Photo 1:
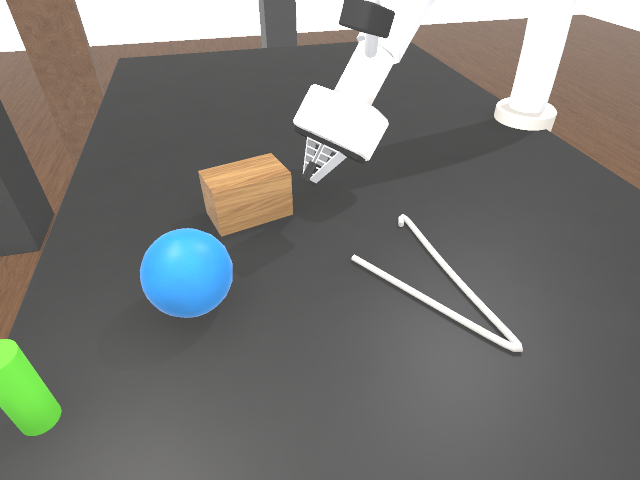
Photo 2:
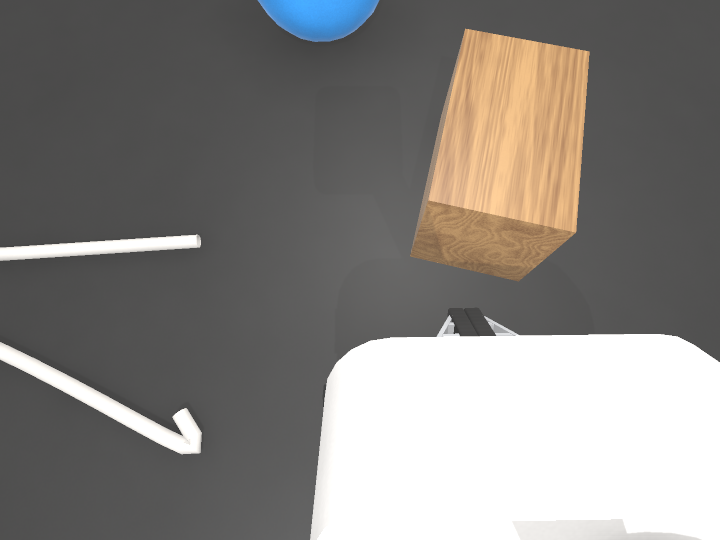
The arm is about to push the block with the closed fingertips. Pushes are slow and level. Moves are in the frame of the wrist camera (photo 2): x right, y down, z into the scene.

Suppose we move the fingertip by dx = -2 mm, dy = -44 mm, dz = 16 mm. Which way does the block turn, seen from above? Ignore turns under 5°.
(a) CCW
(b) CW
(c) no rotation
b

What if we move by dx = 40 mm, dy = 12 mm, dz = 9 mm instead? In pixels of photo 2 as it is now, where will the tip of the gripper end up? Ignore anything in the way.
[550, 351]

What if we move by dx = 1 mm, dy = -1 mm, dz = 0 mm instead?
[465, 323]

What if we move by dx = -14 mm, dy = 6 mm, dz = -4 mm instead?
[428, 343]

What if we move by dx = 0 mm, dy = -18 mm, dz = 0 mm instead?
[461, 281]
